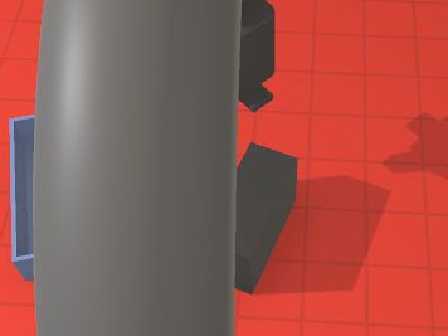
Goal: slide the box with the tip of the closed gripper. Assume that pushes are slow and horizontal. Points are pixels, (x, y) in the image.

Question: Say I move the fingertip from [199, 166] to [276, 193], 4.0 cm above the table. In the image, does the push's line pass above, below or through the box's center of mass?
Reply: Above it

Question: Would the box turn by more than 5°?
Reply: Yes
